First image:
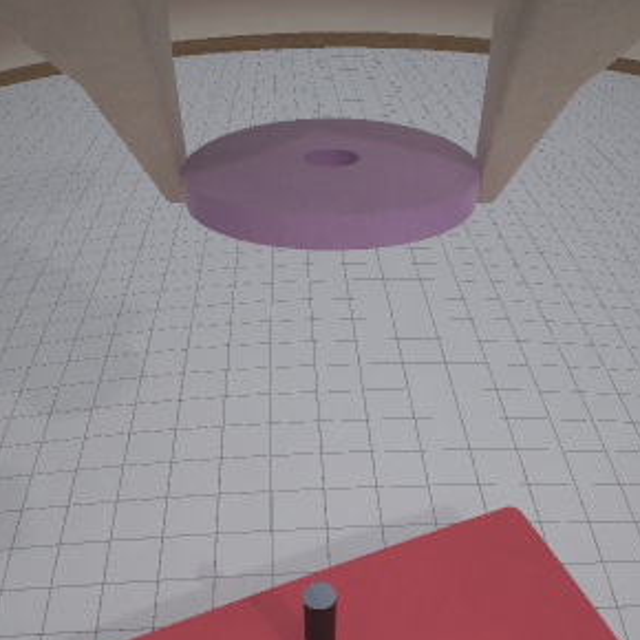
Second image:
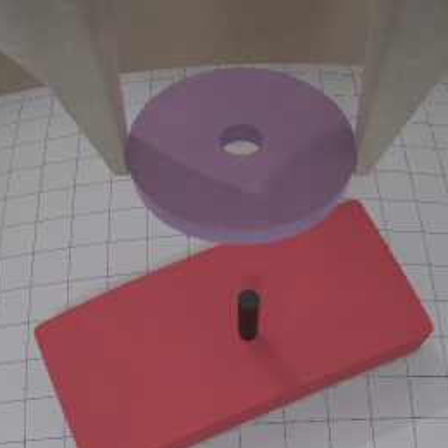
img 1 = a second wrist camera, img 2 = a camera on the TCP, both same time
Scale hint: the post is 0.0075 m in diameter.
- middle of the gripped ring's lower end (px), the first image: (331, 189)
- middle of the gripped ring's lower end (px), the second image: (241, 156)
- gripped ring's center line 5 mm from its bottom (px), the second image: (241, 139)
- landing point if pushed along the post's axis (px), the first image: (331, 560)

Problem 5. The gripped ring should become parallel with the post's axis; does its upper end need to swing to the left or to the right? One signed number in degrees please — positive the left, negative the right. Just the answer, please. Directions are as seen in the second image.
0
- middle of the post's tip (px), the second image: (248, 299)

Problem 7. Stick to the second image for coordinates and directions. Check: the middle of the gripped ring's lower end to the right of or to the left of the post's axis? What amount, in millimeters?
left, 2.4 mm

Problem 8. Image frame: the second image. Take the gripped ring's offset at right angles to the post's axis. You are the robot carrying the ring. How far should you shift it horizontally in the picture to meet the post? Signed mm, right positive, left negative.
+2.4 mm

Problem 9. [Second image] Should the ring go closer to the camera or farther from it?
Farther

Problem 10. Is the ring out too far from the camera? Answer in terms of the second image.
No
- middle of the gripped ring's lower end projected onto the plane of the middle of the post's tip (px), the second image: (241, 326)
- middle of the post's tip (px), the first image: (319, 595)
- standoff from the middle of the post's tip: 88.3 mm
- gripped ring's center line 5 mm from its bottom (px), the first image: (331, 159)
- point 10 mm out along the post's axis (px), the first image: (318, 567)
